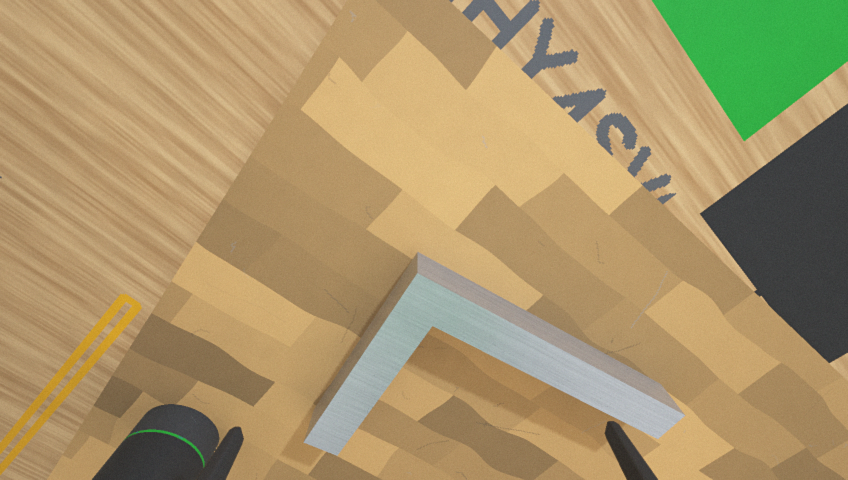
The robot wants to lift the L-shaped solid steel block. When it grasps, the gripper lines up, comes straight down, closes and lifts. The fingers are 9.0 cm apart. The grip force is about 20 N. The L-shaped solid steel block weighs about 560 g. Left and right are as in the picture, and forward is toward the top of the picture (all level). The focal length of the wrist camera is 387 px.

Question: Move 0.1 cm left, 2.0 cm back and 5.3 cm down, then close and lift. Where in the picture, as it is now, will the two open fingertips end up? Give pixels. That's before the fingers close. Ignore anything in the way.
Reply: (306, 356) and (534, 353)

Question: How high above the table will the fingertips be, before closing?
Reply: 2.3 cm

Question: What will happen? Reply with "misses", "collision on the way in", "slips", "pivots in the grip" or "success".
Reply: misses
